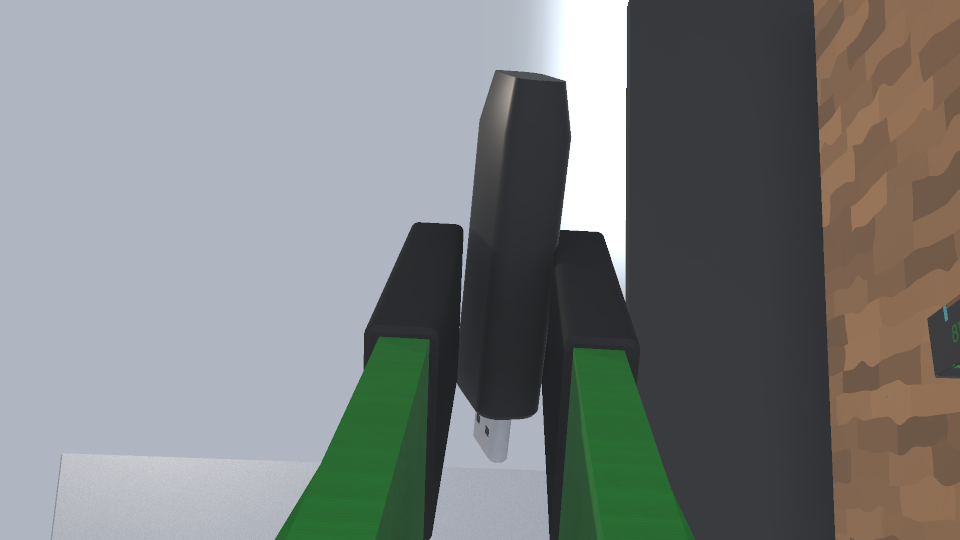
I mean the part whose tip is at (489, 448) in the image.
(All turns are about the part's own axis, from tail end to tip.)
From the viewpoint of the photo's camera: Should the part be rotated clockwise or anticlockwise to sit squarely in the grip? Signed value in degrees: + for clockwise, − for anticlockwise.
20
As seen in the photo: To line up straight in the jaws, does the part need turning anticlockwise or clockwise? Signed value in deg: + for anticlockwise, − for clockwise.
-20
